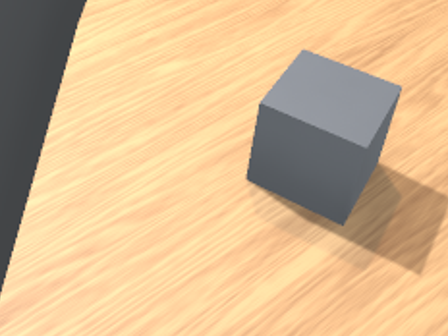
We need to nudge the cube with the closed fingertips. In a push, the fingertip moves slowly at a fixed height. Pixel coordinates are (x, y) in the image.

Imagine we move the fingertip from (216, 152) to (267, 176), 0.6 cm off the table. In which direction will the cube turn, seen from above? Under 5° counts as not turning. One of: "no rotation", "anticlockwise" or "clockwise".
anticlockwise
